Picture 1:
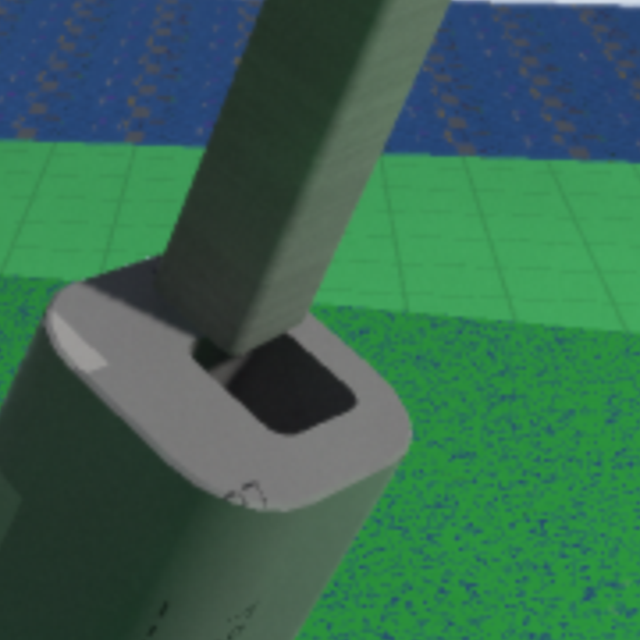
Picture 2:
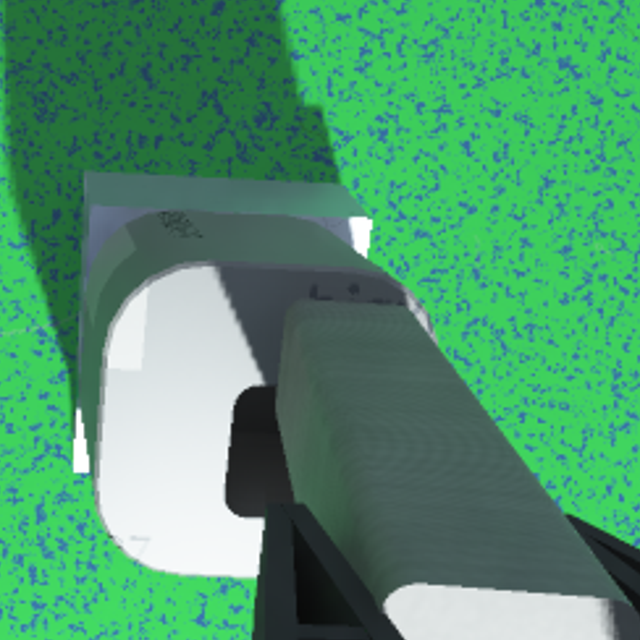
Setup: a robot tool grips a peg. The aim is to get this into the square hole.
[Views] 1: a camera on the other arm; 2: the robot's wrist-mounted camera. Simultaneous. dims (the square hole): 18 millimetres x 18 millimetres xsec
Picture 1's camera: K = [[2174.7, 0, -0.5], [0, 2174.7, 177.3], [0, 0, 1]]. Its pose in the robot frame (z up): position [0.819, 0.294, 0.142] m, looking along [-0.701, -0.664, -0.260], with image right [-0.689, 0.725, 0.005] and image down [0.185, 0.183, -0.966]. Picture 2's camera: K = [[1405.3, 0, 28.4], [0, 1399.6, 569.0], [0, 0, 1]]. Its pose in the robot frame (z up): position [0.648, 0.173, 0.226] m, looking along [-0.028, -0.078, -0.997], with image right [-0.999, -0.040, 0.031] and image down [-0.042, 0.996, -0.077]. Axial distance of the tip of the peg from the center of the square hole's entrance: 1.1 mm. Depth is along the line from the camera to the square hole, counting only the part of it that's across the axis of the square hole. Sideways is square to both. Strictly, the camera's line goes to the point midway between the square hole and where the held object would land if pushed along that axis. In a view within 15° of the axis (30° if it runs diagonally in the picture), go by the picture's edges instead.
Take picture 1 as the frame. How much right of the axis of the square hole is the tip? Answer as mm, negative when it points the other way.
-9
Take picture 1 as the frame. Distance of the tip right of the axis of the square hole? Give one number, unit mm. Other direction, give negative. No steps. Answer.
-9
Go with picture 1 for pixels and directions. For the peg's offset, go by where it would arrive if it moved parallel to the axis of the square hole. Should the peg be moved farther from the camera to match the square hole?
No
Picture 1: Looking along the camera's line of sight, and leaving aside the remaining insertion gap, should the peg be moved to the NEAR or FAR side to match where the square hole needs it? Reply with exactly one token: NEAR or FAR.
NEAR
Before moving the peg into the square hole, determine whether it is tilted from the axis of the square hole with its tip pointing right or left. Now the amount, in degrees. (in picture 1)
3° right
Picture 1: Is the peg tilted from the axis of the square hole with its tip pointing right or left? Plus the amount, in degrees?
3° right
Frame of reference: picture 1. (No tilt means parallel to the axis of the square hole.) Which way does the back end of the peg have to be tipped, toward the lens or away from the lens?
Away from the lens
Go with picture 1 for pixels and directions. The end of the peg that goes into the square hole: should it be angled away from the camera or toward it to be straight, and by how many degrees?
Toward the camera, 6°
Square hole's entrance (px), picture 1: [273, 375]
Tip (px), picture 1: [228, 300]
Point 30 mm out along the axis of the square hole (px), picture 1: [374, 189]
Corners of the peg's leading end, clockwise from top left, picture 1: [145, 281], [226, 244], [311, 318], [232, 359]
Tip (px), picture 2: [344, 365]
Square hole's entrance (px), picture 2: [298, 454]
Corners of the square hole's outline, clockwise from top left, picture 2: [235, 383], [377, 389], [357, 522], [221, 517]
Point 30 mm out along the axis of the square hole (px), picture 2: [349, 537]
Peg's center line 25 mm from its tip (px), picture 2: [367, 418]
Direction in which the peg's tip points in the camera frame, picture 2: [0.11, -0.37, 0.92]
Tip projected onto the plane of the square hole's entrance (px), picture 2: [342, 363]
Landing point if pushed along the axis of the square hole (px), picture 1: [225, 306]
